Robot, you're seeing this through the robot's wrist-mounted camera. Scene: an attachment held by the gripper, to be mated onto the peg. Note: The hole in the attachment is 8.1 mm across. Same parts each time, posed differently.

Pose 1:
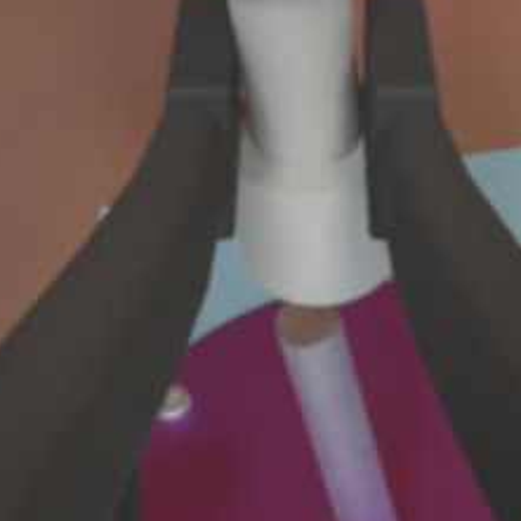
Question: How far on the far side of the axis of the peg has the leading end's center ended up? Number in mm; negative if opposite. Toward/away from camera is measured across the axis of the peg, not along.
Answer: -1.3

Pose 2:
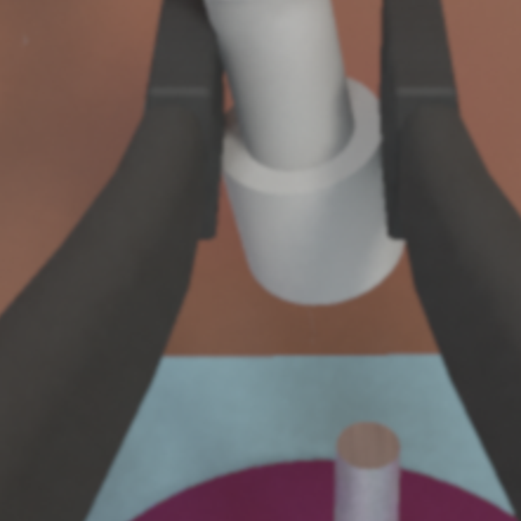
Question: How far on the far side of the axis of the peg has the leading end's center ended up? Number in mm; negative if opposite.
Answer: 2.3

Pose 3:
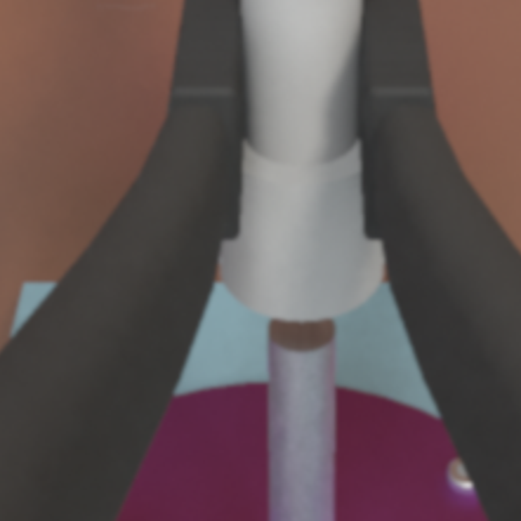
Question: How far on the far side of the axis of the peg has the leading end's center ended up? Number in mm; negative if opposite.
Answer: 0.0

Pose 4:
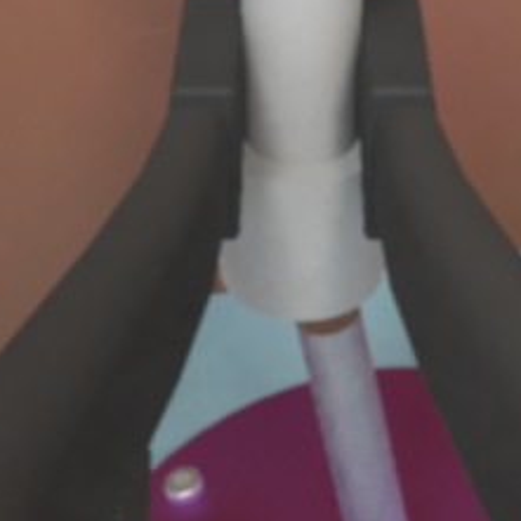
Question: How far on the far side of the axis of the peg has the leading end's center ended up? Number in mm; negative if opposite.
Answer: -4.0

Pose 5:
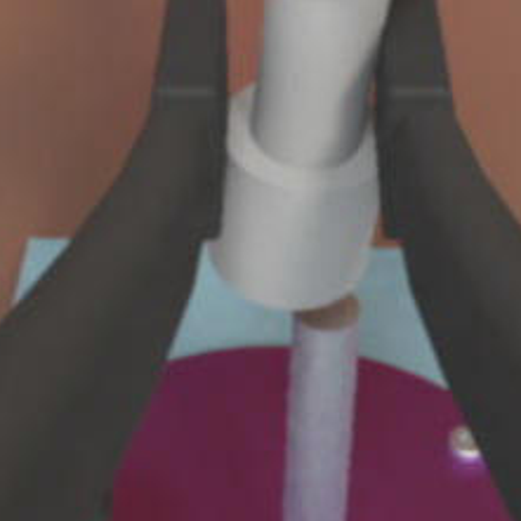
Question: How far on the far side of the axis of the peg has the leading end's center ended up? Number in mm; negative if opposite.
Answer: 0.5

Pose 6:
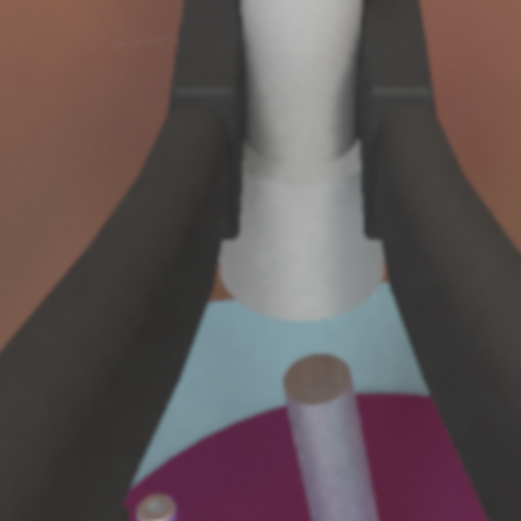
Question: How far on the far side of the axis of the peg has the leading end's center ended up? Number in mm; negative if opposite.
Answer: 4.4

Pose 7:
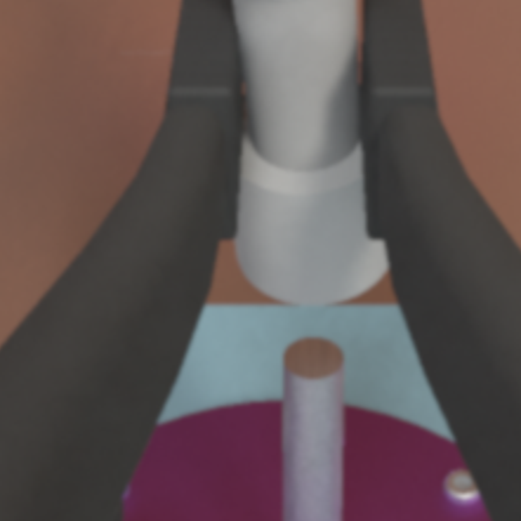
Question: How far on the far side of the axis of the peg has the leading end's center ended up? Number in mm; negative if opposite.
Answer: -8.1

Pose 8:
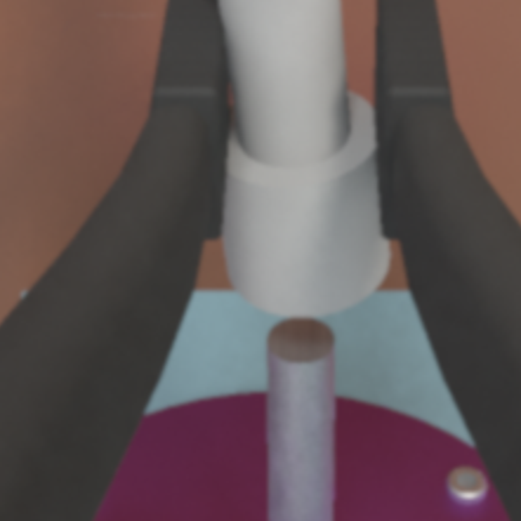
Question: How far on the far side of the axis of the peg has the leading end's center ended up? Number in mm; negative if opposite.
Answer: 2.1
